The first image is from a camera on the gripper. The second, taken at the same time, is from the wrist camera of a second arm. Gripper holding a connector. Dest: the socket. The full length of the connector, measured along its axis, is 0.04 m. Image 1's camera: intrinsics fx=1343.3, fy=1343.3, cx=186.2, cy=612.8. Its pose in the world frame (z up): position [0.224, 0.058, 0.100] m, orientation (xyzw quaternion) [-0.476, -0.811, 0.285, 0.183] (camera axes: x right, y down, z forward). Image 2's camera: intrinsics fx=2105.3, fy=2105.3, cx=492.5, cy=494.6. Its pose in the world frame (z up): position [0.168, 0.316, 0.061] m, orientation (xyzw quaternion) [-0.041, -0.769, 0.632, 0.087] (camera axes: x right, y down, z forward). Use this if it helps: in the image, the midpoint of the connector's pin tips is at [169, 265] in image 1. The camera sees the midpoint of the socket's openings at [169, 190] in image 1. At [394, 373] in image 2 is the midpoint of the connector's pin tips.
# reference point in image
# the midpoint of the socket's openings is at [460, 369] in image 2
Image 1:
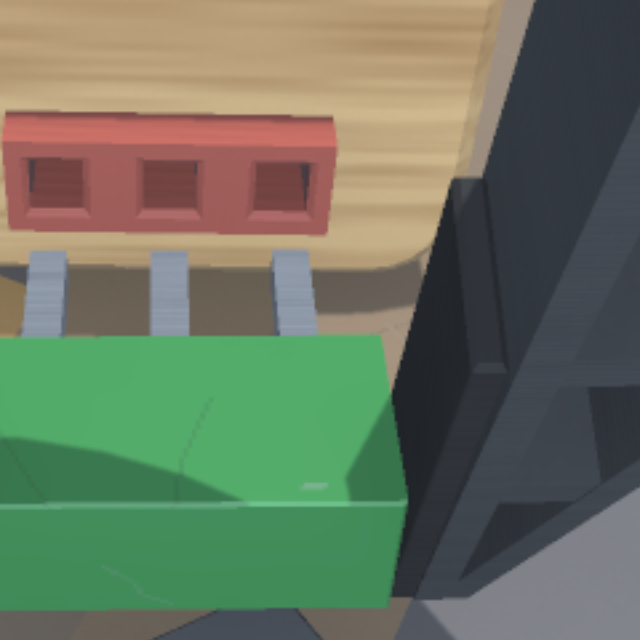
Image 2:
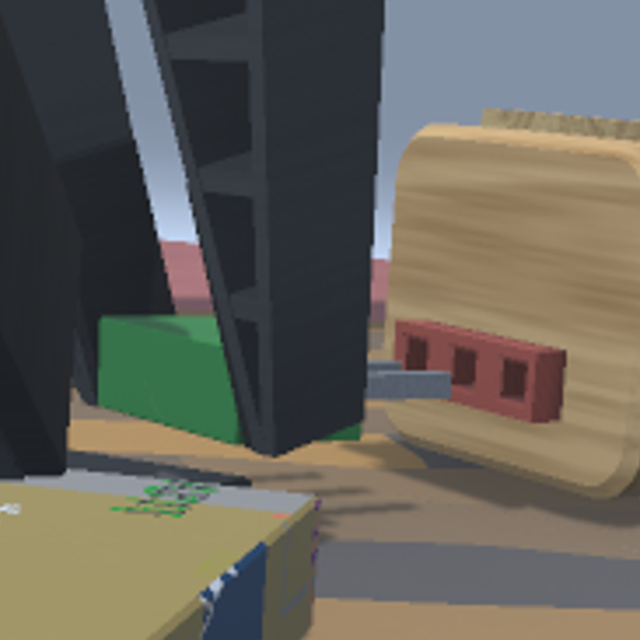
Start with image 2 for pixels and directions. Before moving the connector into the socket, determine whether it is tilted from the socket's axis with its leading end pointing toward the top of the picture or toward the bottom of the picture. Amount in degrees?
0.0 deg

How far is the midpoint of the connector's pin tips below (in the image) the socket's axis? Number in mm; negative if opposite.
0.3

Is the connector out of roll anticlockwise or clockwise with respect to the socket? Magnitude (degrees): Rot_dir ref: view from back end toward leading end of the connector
Anticlockwise, 1.3 deg

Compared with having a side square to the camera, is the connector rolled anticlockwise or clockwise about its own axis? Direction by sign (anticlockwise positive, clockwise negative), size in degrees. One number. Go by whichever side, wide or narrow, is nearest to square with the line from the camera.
-8.3
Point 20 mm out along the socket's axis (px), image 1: [170, 307]
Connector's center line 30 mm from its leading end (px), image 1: [171, 476]
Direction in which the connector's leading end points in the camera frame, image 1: [-0.01, -0.77, 0.64]
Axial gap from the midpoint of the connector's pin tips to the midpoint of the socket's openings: 12.7 mm
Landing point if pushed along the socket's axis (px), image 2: [460, 371]
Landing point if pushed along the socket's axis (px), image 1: [168, 193]
